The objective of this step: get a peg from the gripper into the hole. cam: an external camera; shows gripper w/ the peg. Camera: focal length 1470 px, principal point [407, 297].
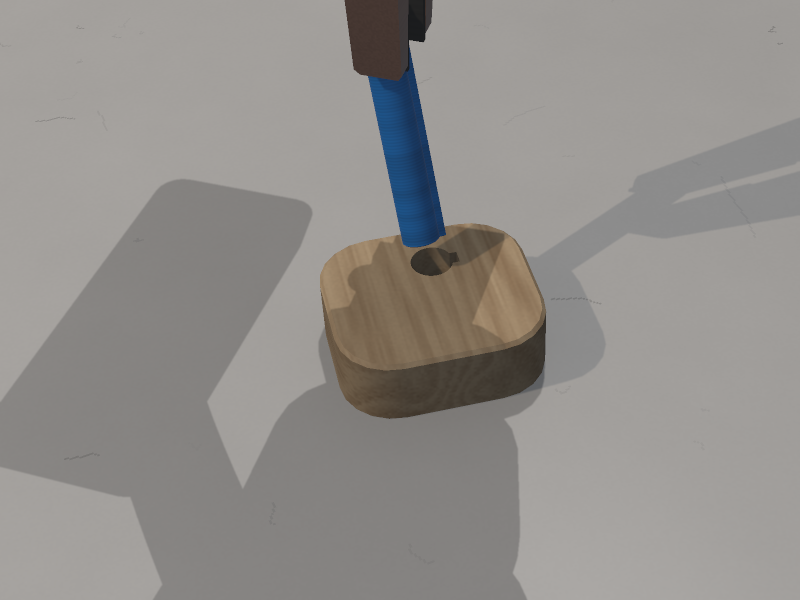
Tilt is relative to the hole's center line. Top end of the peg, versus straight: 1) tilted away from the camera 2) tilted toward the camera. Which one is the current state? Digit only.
1
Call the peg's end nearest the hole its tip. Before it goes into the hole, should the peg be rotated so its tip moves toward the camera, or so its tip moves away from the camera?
It should be rotated so its tip moves away from the camera.
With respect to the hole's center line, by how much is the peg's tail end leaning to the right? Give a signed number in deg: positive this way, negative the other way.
-8
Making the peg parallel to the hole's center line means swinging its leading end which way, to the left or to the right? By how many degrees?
8 degrees left
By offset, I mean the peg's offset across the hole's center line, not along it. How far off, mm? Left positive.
1.8 mm
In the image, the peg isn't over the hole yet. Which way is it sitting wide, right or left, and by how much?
Left, 1.8 mm
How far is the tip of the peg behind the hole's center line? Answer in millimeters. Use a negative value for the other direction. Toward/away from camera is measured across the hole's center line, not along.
-0.4
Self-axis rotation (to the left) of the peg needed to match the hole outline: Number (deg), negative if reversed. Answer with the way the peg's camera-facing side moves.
2
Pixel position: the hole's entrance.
[431, 261]
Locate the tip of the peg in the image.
[421, 240]
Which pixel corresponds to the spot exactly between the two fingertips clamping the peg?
[393, 52]
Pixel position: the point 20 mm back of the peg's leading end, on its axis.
[401, 142]
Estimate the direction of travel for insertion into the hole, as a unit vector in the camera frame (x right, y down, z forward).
[0.05, 0.73, 0.68]
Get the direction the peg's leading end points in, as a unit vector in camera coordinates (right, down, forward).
[0.19, 0.90, 0.39]
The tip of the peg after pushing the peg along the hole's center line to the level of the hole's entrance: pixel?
[422, 263]
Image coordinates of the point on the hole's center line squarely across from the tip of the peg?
[430, 238]
